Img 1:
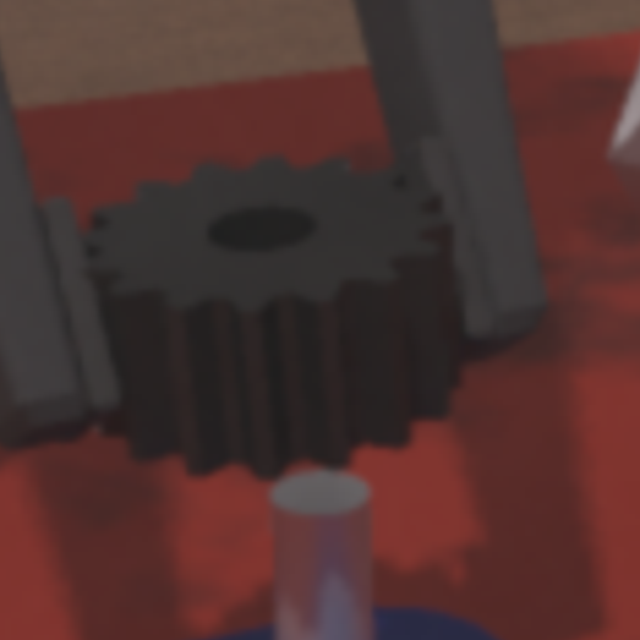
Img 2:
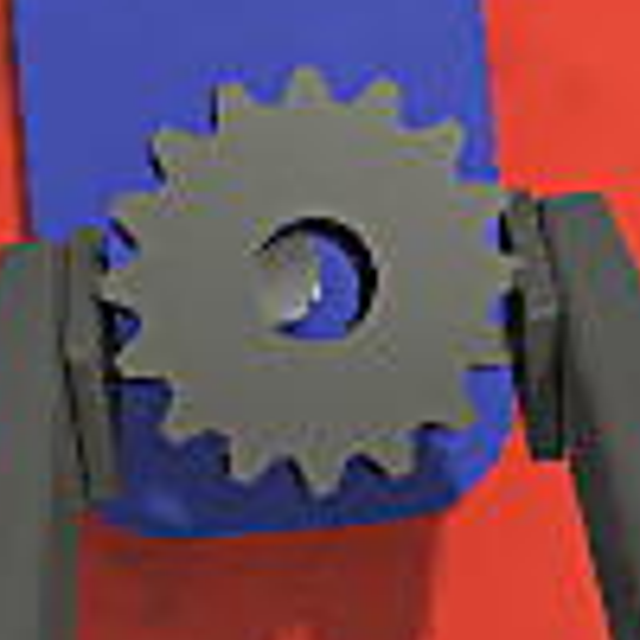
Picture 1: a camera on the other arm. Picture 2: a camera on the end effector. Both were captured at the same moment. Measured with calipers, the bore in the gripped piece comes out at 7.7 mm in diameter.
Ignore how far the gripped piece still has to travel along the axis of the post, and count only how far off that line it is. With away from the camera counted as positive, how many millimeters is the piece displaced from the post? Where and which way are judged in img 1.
1.0 mm
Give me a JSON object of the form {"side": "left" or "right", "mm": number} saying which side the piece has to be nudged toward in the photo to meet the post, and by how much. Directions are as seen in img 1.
{"side": "right", "mm": 2.8}
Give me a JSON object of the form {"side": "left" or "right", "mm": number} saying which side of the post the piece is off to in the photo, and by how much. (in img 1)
{"side": "left", "mm": 2.8}
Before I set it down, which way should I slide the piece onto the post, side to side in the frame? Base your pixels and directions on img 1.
Right
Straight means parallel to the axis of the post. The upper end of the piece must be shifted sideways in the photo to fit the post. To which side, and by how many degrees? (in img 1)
Right, 3°
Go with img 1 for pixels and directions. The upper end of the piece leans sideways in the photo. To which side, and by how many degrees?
Left, 3°
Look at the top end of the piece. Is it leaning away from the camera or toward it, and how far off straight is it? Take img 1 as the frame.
Toward the camera, 3 degrees
